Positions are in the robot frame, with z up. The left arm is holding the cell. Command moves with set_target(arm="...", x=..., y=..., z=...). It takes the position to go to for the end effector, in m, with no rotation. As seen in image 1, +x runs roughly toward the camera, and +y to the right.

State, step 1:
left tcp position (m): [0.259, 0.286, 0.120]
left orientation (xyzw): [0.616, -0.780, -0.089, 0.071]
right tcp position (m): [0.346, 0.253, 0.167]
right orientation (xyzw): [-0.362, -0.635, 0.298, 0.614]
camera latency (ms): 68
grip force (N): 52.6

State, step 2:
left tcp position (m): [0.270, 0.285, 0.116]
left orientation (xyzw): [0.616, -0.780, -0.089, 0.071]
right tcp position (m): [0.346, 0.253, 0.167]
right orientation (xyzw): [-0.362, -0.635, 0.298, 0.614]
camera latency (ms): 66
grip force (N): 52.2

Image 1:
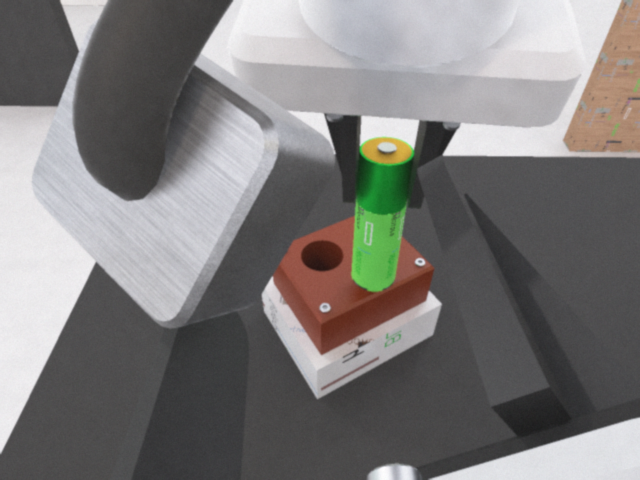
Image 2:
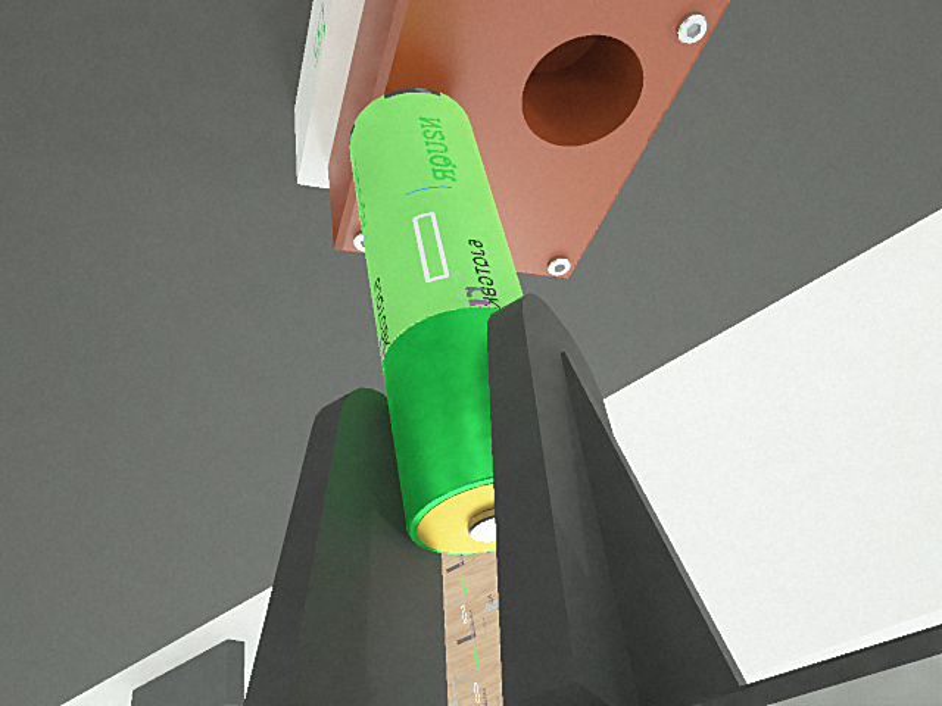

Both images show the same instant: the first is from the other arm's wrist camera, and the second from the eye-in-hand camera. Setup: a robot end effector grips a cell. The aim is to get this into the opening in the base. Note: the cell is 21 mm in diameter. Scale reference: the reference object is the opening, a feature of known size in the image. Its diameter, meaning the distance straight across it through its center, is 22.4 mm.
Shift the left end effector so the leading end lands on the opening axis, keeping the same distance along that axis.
set_target(arm="left", x=0.248, y=0.262, z=0.116)

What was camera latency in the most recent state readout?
66 ms

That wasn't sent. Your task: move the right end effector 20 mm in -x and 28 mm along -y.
set_target(arm="right", x=0.326, y=0.225, z=0.167)
